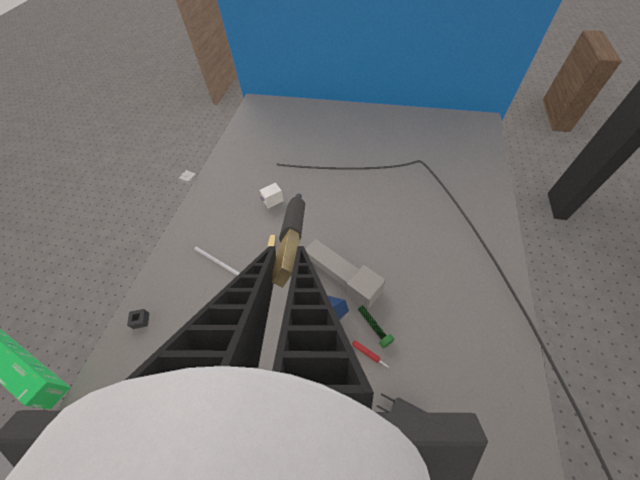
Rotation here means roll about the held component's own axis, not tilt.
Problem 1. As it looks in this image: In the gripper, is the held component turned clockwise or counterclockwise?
clockwise

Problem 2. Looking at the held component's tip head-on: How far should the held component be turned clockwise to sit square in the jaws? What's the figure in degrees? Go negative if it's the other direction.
32

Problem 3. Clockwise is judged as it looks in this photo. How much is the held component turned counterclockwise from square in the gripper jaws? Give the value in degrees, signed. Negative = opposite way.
-32
